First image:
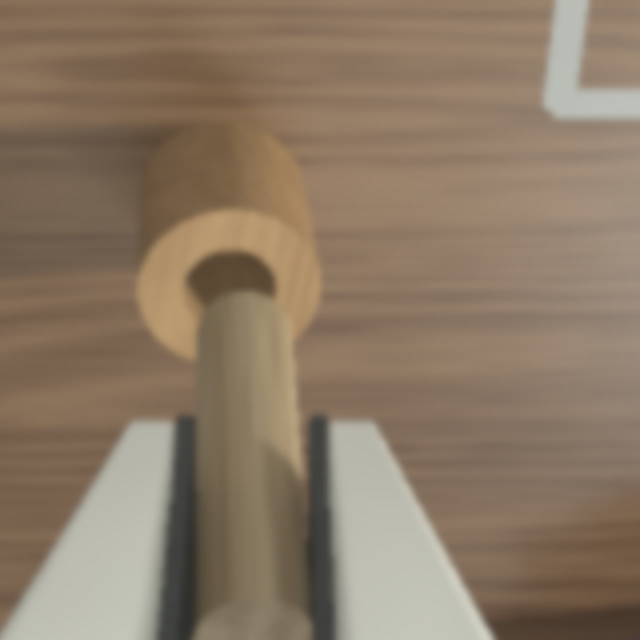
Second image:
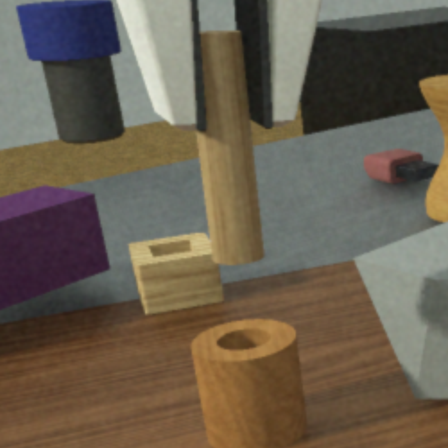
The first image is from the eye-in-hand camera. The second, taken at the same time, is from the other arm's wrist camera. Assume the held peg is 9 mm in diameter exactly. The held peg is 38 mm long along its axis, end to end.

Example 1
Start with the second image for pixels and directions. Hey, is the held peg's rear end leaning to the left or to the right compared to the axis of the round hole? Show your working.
Leading end at [238, 257]
30 mm back along its center line: [218, 80]
If it were straight, that would be at [212, 82]
The difference has a component of 6.2 px to the right
At about 6.27 px/mm, that's 6.2 / 6.27 = 1.0 mm
Its rear end leans asin(1.0 / 30) = 2° that way, so its leading end points to the left
Final answer: Right

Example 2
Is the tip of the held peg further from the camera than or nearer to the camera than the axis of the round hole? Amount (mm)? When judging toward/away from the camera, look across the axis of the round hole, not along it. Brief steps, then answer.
The second image: leading end at [238, 257], round hole at [243, 339]
The first image: leading end at [243, 330], round hole at [229, 289]
Let g be the gap along the axis, d the offset away from the second image's camera, and s the offset to the right in the second image
s ≈ 1.3 mm
In the second image it looks 14.4 mm out along the axis: 0.92 g + 0.38 d = 14.4
In the first image it looks 4.0 mm out along the axis: 0.56 g + 0.8 d - 0.23 s = 4.0
Solving: g = 18.9 mm, d = -7.9 mm
Final answer: 7.9 mm nearer

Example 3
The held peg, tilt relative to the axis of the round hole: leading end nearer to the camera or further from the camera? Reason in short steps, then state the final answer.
If it were straight, the held peg would be seen about 72° from end-on
It's seen about 75° from end-on
Its rear end leans 75 - 72 = 3° further from the camera, so its leading end points nearer to the camera
Final answer: Nearer

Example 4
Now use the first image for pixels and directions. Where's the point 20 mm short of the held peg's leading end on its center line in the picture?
[248, 476]

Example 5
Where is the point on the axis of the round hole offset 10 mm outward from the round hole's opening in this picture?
[235, 344]

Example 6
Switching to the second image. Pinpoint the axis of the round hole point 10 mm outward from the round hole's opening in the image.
[236, 290]

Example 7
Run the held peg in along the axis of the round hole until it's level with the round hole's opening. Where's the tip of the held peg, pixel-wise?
[253, 354]

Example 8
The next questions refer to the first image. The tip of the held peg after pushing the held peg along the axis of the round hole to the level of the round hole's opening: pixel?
[232, 226]
